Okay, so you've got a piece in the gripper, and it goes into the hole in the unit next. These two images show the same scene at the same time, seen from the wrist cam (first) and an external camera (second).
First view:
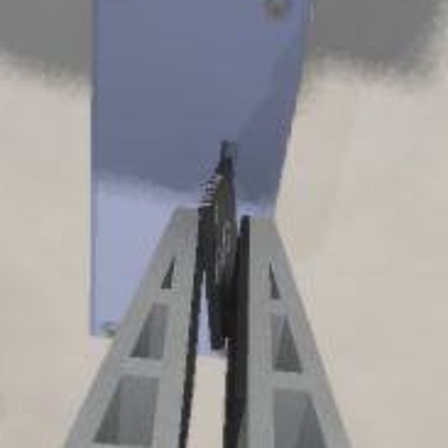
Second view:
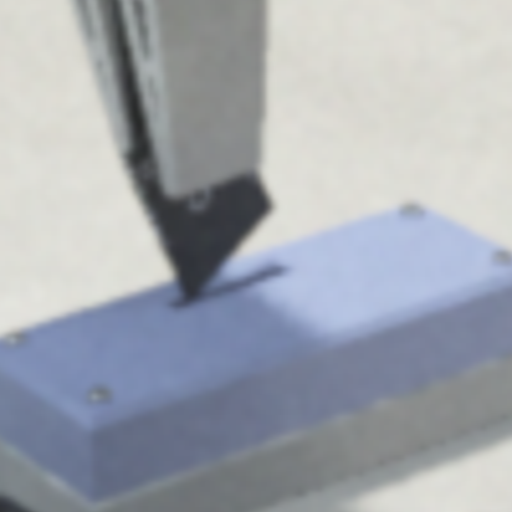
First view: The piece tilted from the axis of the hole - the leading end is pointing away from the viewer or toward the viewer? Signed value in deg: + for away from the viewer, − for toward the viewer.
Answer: 23
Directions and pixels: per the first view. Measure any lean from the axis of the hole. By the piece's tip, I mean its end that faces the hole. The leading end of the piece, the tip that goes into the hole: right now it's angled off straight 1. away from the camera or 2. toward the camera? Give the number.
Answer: 1
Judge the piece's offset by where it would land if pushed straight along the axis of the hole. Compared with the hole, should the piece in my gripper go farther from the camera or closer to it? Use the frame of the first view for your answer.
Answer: It should go closer to the camera.
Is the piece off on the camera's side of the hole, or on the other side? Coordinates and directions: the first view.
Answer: the other side
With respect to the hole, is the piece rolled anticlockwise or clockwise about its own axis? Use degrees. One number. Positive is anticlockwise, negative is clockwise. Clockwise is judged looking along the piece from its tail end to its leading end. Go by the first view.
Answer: 13
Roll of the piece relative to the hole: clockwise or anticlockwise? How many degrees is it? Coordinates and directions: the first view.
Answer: Anticlockwise, 13°
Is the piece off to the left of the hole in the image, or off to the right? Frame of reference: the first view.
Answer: It's off to the right.
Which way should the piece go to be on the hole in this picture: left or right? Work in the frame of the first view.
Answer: left
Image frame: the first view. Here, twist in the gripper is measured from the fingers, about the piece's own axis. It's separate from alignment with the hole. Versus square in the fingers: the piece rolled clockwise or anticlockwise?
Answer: Anticlockwise
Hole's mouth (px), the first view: [223, 194]
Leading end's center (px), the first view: [231, 220]
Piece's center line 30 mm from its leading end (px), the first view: [212, 275]
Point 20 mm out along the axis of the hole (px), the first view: [206, 265]
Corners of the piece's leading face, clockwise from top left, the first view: [220, 157], [232, 157], [241, 280], [230, 280]
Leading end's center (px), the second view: [231, 253]
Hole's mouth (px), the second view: [230, 287]
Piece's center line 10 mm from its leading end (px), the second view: [211, 211]
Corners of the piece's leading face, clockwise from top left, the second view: [267, 206], [276, 208], [193, 302], [184, 299]
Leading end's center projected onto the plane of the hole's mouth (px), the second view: [231, 279]
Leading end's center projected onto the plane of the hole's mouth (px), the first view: [234, 204]
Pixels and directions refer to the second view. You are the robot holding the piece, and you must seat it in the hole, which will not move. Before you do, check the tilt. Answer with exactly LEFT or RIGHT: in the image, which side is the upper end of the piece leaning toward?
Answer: LEFT
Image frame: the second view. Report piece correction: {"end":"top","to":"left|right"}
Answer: {"end":"top","to":"right"}
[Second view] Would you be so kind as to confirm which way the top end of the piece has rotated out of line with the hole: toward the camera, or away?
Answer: Toward
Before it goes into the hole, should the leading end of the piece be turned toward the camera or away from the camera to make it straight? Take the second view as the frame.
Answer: toward
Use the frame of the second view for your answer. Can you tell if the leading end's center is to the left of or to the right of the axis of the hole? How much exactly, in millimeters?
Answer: Right, 0.2 mm
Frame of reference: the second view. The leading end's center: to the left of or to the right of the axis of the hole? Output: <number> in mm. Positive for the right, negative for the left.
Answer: 0.2
